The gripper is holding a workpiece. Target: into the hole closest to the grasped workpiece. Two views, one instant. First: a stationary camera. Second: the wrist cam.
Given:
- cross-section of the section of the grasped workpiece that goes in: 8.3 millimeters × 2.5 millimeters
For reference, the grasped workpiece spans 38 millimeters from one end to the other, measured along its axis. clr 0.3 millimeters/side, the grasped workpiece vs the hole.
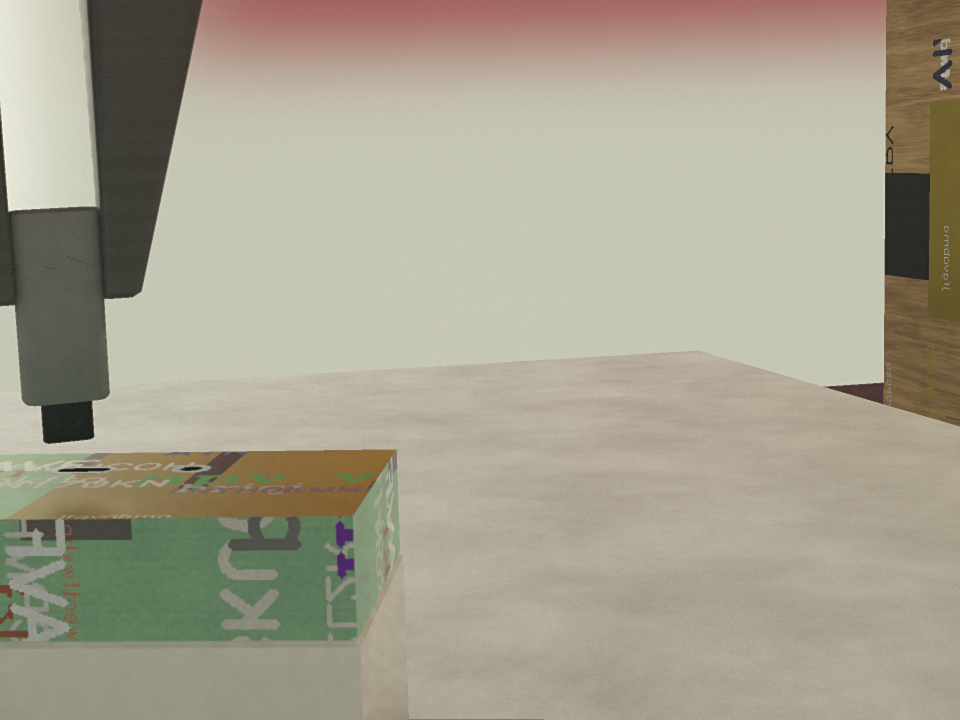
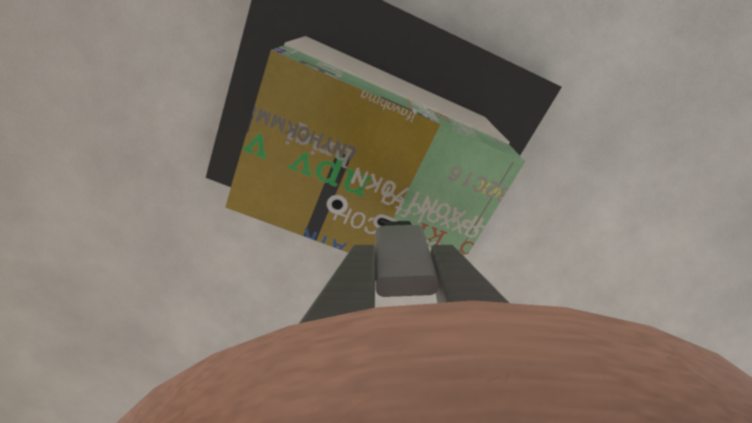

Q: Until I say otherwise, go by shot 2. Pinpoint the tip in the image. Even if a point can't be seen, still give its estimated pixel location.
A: (398, 224)
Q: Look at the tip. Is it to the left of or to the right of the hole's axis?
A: Right
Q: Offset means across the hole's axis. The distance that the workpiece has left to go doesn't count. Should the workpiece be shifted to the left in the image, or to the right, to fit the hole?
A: It should be shifted to the left.
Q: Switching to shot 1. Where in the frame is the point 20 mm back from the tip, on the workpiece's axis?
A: (61, 322)
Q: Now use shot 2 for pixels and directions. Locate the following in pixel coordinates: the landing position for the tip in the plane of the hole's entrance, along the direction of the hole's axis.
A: (397, 215)
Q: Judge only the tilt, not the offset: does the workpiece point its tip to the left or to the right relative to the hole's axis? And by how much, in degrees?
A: 1 deg left
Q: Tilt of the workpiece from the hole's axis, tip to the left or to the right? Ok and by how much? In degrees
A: 1 deg left
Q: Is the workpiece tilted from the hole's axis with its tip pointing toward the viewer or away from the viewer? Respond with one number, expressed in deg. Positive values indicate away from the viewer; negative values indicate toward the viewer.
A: +7
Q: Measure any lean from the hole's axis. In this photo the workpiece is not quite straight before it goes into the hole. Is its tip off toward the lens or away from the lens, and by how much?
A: Away from the lens, 7°
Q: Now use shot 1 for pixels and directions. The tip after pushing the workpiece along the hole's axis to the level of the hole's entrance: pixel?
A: (71, 475)
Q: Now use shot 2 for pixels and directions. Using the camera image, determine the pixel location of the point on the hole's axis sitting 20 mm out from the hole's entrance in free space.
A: (391, 257)
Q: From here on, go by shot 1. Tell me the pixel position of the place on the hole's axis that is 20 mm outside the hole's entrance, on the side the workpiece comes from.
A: (77, 352)
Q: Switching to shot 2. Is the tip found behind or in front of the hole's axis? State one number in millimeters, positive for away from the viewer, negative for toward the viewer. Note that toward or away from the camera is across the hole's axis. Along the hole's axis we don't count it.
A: -3
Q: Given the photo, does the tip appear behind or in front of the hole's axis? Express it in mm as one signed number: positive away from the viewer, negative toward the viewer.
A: -3
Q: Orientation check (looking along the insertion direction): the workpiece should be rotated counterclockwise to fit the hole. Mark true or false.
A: False
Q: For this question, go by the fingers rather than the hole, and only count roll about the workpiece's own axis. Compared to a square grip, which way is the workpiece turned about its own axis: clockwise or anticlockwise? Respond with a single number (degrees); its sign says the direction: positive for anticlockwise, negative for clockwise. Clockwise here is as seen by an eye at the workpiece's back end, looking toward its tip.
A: +2
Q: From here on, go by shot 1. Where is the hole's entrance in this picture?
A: (84, 470)
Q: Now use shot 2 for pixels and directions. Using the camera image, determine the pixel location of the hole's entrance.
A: (389, 224)
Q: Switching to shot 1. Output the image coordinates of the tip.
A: (69, 440)
